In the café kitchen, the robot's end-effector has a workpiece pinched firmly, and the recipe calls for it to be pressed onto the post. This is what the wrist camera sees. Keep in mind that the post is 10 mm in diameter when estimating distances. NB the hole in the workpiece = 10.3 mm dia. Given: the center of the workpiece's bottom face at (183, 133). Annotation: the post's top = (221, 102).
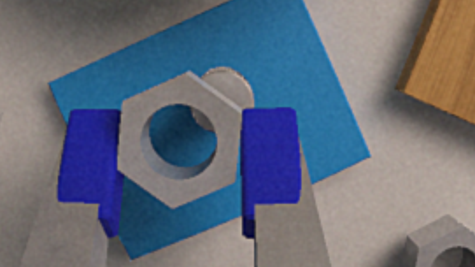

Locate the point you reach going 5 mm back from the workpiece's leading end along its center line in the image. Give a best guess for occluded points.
(180, 138)
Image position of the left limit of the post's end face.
(189, 102)
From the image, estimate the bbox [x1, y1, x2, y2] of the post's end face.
[189, 70, 253, 133]
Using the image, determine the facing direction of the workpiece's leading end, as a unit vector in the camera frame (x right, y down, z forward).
[0.01, 0.03, 1.00]
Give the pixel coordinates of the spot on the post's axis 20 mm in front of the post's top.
(218, 118)
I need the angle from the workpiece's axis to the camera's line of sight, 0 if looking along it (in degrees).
9°
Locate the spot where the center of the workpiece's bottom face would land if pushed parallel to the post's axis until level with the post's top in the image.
(184, 130)
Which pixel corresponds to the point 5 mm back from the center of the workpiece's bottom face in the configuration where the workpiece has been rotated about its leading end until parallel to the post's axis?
(180, 138)
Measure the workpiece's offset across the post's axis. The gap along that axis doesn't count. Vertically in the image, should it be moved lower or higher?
Higher
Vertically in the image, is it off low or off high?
Low
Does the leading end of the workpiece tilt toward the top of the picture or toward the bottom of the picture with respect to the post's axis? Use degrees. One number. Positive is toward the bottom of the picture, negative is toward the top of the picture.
0
